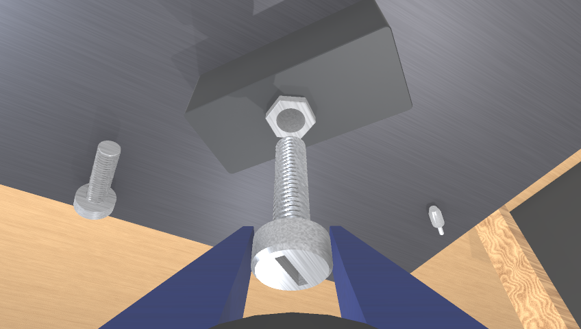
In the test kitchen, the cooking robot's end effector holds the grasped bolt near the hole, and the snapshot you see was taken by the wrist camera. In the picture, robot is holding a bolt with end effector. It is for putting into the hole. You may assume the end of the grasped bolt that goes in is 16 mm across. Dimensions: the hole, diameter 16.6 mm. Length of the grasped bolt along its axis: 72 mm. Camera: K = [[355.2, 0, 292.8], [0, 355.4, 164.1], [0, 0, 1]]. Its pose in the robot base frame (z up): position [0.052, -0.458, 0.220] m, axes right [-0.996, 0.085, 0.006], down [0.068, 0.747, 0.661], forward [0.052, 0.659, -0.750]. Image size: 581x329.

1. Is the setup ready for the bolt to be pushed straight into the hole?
Yes. It's lined up and straight, so guide it straight in.
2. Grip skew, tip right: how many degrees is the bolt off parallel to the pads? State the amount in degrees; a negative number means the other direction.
0
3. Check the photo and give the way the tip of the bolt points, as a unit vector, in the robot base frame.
[0.00, 0.00, -1.00]
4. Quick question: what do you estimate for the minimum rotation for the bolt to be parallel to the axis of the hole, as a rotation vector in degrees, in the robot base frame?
[0, 0, 0]
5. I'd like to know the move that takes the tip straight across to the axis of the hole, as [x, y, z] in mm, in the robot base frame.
[0.0, 0.0, 0.0]
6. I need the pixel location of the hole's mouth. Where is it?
[290, 120]
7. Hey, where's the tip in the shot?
[290, 147]
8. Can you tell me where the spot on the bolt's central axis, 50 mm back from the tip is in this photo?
[291, 223]
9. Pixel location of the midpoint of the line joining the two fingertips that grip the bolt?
[291, 239]
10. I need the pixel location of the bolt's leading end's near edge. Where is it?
[290, 136]
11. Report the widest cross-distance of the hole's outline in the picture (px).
29 px
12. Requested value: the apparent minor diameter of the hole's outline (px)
24 px
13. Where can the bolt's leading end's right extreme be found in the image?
[304, 147]
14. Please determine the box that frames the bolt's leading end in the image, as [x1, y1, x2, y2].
[276, 136, 304, 158]
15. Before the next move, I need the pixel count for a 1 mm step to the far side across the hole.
1.5
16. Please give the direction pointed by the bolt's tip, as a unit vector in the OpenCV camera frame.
[-0.01, -0.66, 0.75]
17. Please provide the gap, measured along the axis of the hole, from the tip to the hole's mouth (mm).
24.2 mm
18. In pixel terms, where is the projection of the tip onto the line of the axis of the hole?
[290, 147]
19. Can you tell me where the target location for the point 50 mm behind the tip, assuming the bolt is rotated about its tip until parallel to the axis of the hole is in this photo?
[290, 223]
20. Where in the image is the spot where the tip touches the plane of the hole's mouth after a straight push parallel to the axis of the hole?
[290, 120]
